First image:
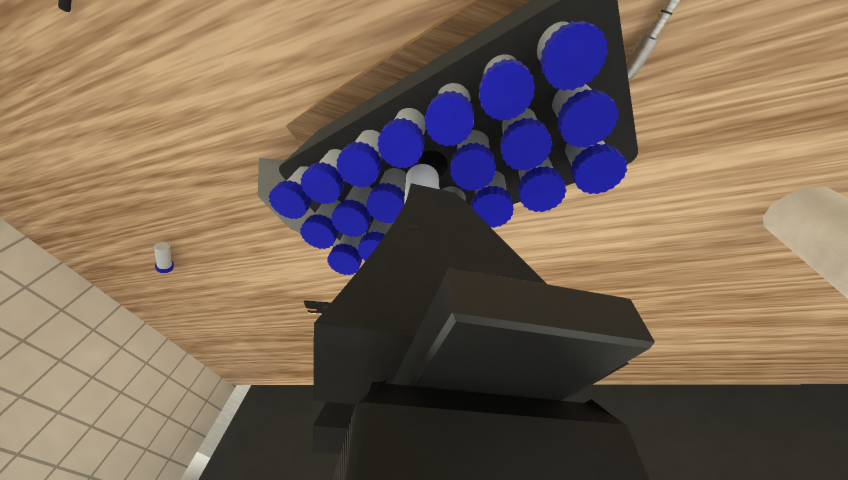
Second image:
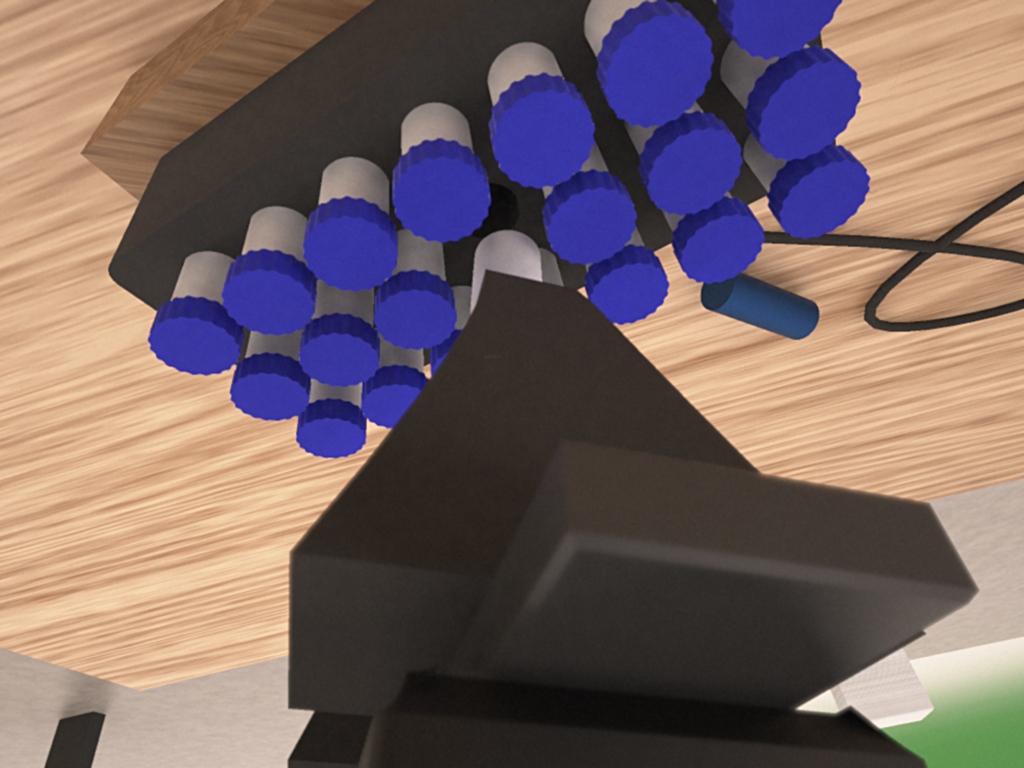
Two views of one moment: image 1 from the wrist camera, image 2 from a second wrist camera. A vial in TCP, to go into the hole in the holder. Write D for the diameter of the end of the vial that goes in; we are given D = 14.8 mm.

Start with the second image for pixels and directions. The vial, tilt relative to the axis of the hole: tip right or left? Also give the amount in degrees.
Right, 7°
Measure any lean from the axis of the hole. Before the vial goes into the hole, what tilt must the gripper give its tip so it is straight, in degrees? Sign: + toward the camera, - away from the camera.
+5°
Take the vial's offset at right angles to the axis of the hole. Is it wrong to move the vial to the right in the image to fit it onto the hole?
Yes
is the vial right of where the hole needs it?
yes
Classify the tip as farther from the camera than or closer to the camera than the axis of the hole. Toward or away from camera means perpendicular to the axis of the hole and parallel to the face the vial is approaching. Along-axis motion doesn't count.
Farther
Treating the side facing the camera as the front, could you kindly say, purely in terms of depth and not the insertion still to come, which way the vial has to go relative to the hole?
Toward the front
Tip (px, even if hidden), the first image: (422, 177)
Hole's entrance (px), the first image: (432, 165)
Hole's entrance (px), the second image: (488, 211)
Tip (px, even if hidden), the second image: (507, 257)
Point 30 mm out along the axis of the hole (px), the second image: (502, 293)
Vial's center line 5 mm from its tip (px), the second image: (507, 269)
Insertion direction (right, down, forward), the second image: [-0.13, -0.75, 0.65]
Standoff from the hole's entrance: 16 mm
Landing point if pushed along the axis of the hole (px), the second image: (499, 216)
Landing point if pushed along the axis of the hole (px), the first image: (426, 161)
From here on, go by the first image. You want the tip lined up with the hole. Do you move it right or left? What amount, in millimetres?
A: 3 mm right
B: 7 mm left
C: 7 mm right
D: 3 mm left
A
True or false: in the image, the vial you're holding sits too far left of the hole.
True
